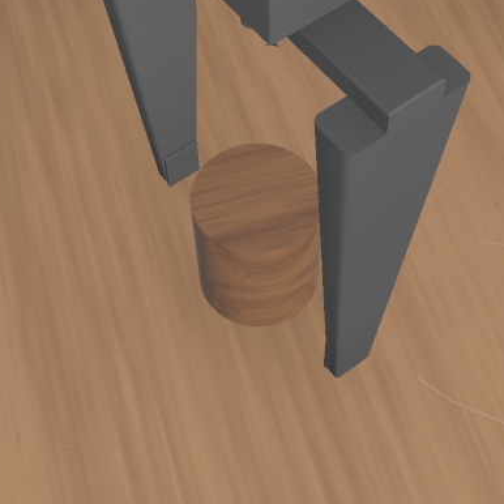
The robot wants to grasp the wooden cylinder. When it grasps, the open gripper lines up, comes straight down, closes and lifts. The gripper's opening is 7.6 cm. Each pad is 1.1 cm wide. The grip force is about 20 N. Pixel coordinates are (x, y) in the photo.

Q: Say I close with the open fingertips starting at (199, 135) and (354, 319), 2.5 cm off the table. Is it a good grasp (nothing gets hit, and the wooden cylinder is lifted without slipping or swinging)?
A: Yes.
